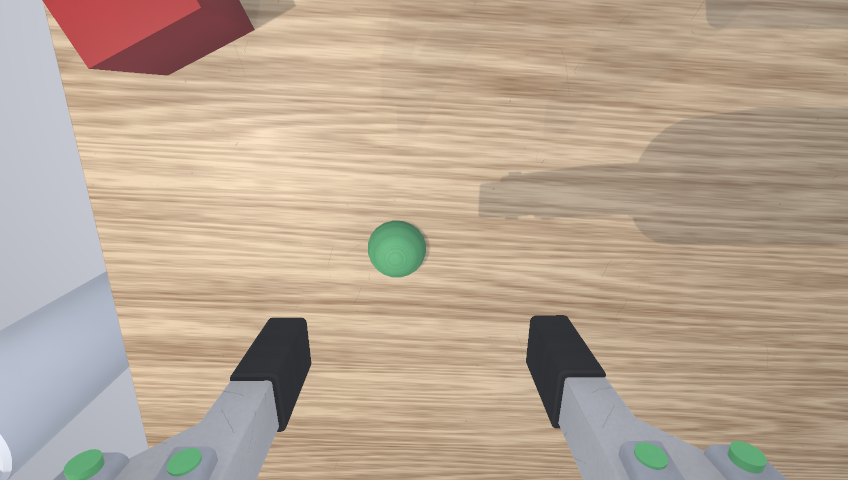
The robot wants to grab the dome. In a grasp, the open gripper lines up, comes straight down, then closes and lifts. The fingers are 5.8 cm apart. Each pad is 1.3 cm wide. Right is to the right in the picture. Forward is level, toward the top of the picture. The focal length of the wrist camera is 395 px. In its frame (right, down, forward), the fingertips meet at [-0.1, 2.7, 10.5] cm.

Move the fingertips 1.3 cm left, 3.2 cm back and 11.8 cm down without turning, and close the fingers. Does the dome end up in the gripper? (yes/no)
no
